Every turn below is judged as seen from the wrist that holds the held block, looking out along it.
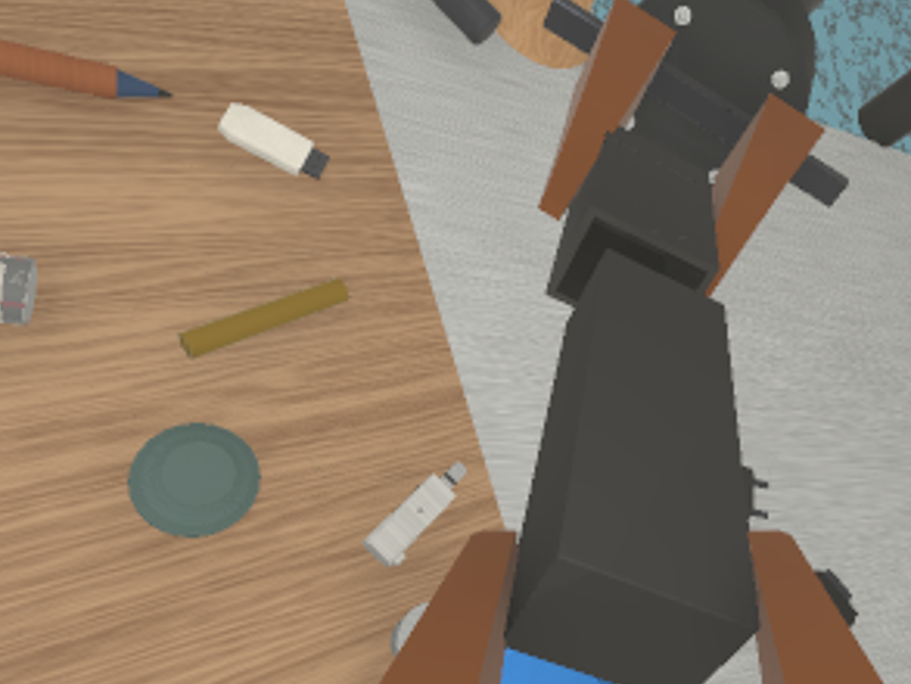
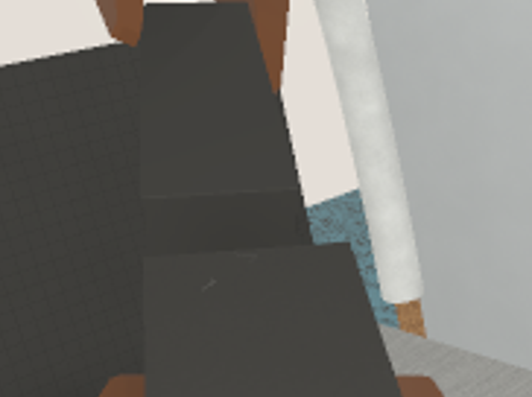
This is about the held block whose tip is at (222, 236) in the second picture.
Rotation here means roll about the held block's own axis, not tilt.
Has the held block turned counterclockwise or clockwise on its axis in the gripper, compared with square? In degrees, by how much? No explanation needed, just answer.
Clockwise, 27.0°
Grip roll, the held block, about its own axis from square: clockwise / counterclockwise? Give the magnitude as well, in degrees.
Clockwise, 27.0°
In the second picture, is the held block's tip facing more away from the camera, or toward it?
Toward
